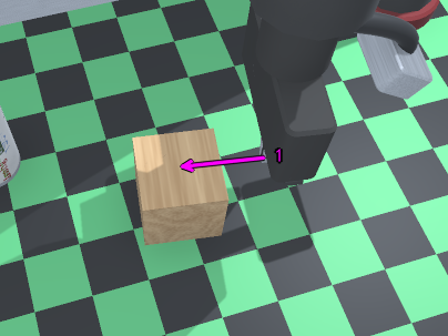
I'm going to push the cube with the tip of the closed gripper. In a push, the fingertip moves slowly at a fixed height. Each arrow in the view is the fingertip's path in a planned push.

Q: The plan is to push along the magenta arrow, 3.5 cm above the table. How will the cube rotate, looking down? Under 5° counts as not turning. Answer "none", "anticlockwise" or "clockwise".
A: anticlockwise
